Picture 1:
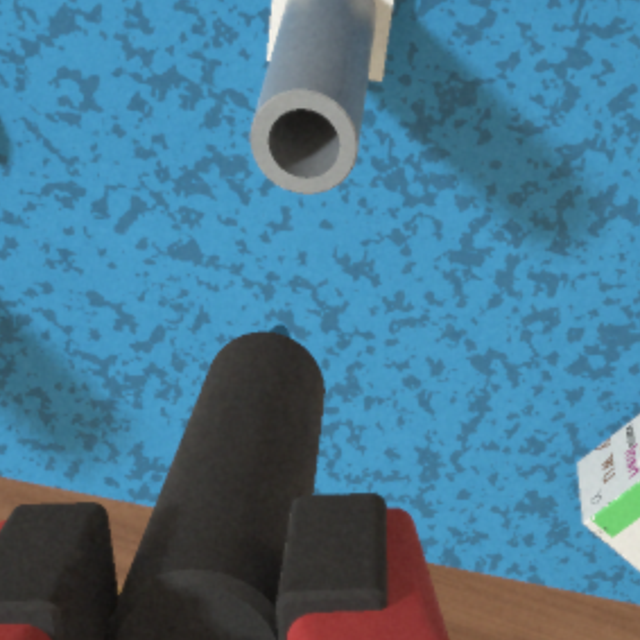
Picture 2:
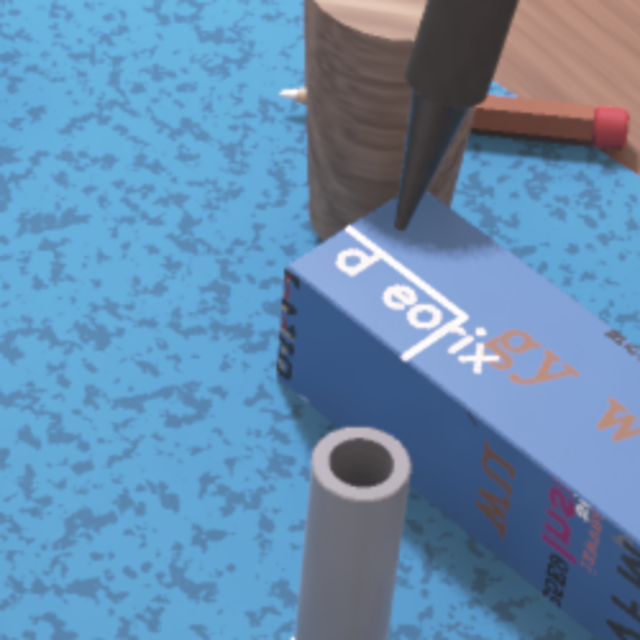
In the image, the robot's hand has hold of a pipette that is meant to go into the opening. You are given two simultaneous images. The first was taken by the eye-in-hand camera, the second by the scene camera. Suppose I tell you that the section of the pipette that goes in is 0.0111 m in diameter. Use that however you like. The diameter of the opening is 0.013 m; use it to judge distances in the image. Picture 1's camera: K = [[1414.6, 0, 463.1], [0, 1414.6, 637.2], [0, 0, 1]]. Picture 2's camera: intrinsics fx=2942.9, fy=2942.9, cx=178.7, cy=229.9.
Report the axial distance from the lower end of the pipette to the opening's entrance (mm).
65.9 mm

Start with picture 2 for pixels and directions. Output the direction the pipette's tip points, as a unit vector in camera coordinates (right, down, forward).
[-0.23, 0.83, 0.51]

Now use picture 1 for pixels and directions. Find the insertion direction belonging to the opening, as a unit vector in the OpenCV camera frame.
[0.00, -0.68, 0.74]

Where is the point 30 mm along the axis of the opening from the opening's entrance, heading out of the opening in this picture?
(288, 219)

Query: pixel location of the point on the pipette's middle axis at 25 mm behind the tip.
(268, 378)

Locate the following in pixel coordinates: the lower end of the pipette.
(280, 331)

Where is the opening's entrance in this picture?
(304, 144)

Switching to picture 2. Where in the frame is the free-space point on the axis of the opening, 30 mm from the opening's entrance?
(373, 358)

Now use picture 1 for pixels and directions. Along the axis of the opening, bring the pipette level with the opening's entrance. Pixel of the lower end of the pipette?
(316, 144)

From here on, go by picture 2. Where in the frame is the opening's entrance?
(361, 462)

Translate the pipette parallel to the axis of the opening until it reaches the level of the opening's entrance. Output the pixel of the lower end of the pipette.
(371, 467)

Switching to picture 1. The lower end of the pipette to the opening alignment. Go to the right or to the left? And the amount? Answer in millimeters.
Left, 2.2 mm

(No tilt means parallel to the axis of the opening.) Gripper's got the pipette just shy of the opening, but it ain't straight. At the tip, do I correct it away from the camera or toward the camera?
Toward

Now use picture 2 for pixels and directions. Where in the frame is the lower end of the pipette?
(399, 227)

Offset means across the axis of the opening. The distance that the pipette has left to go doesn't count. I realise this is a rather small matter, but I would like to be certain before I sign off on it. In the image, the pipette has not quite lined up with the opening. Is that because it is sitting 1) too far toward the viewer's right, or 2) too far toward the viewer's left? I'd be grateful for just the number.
1

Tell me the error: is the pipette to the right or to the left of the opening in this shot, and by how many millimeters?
To the right, 2.1 millimeters

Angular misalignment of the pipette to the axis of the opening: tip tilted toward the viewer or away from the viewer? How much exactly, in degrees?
Toward, 14°

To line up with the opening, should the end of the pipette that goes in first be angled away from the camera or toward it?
away
